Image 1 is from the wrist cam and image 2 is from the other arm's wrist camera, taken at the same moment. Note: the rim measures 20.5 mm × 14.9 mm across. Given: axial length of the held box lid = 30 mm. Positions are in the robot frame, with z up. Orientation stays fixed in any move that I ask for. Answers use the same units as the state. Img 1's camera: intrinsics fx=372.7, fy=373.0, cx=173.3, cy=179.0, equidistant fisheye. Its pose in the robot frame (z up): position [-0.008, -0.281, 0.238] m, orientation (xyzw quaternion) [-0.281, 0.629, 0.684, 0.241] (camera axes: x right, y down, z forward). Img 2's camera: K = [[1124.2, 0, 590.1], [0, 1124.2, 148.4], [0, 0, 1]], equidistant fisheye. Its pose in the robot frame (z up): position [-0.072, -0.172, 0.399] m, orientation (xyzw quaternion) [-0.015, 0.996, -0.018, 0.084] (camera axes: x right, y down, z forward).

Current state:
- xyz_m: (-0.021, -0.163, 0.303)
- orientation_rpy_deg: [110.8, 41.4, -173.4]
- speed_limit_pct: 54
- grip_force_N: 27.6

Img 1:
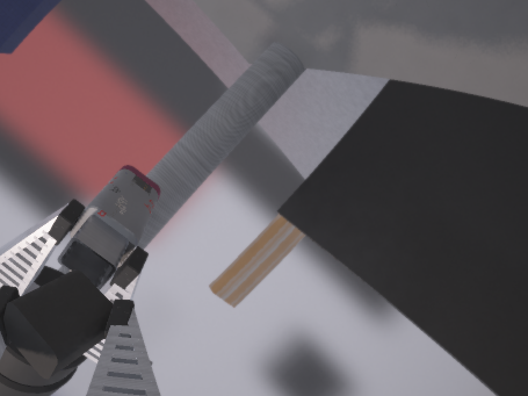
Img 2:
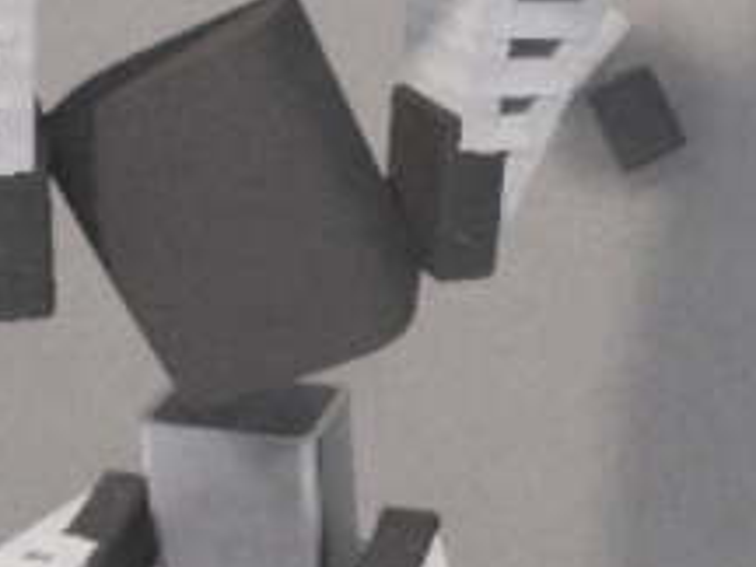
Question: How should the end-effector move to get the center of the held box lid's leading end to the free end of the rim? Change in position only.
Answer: (0.010, 0.010, -0.007)
